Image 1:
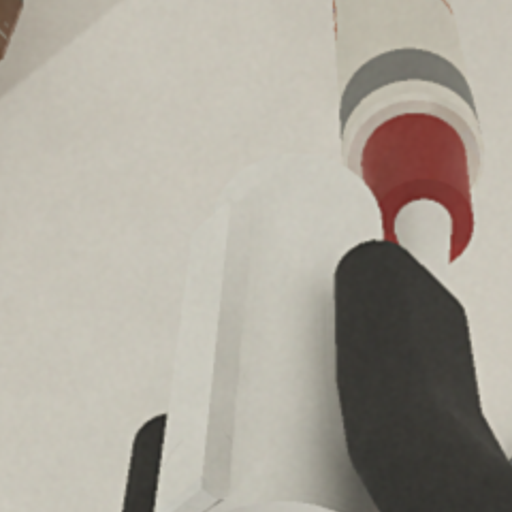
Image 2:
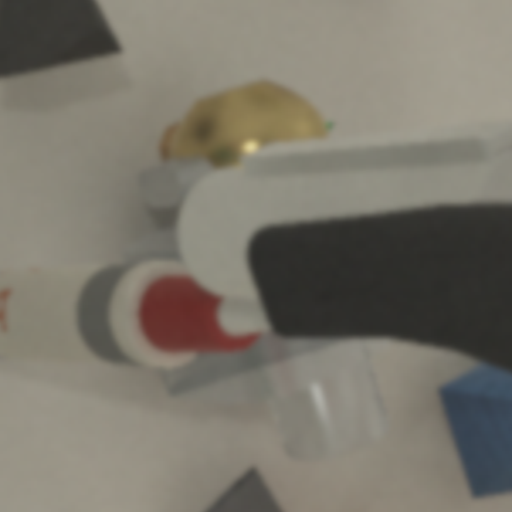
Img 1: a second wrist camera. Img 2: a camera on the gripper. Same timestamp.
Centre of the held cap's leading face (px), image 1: [296, 228]
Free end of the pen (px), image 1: [429, 273]
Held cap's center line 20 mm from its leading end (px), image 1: [292, 340]
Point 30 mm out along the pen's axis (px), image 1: [453, 436]
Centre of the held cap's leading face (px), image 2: [231, 232]
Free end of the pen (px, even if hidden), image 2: [283, 313]
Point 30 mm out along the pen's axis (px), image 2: [440, 313]
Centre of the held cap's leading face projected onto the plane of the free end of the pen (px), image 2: [220, 233]
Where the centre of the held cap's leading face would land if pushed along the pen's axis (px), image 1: [296, 217]

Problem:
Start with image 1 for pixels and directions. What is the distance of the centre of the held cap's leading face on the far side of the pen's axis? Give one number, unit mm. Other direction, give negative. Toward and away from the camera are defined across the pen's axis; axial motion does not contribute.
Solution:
-7

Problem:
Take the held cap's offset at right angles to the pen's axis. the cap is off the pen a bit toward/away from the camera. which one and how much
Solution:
toward, 7 mm

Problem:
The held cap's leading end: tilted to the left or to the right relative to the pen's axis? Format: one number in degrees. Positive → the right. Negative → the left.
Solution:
1.5

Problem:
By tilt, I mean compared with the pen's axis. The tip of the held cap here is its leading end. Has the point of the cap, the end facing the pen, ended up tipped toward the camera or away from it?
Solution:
Toward the camera

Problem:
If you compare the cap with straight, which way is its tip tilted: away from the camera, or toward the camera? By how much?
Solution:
Toward the camera, 3.0 degrees
